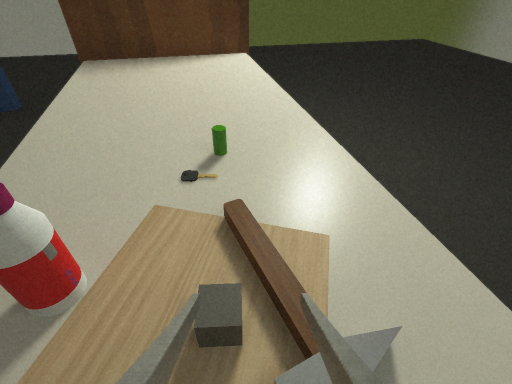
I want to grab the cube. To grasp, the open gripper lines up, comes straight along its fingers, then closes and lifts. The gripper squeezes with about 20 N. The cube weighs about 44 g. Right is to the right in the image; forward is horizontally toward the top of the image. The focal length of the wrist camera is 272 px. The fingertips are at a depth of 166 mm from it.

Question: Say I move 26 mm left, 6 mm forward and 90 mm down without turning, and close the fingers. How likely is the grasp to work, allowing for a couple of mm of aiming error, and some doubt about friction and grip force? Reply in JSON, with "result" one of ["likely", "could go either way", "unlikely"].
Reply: {"result": "unlikely"}
